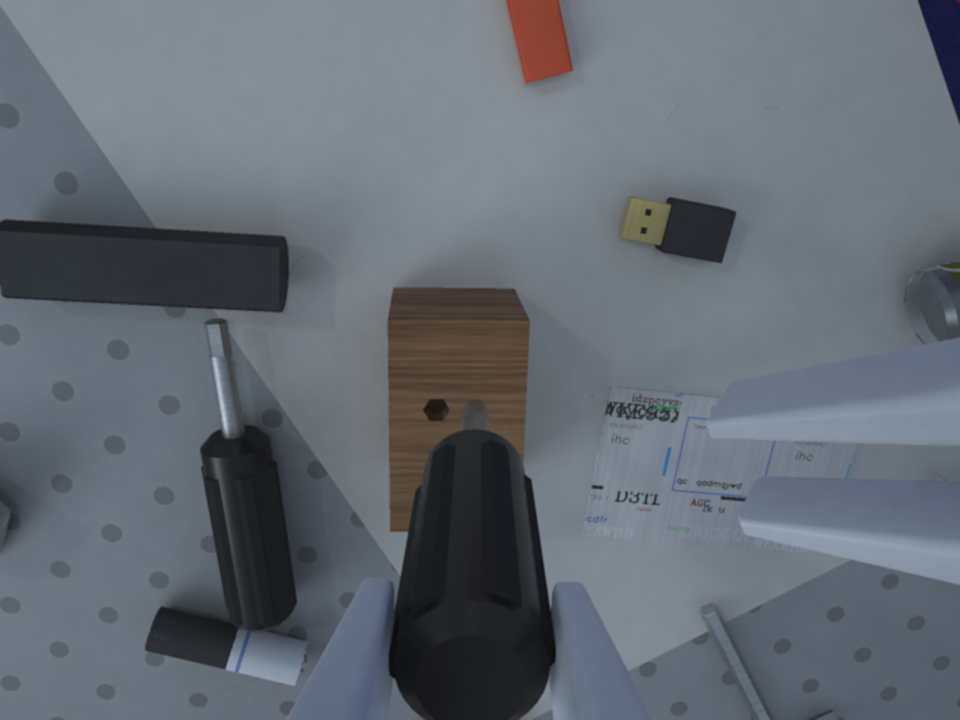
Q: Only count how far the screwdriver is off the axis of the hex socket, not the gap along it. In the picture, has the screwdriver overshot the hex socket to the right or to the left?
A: It has overshot to the right.
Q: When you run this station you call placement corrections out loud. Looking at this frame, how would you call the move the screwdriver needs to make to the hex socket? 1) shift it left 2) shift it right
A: 1
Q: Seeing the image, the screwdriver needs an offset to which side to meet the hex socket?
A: The left
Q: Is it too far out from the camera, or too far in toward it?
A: Too far in toward the camera, 4.3 mm.
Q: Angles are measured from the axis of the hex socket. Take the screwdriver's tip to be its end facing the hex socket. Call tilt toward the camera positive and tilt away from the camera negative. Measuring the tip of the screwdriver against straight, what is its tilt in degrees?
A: -2°
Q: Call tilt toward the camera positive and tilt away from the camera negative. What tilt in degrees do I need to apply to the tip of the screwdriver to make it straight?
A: +2°
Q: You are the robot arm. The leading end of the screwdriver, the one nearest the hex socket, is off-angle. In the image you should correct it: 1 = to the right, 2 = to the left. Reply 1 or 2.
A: 2
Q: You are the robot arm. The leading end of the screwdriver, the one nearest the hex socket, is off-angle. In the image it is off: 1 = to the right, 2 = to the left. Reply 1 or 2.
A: 1
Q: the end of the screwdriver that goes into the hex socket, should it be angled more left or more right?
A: left
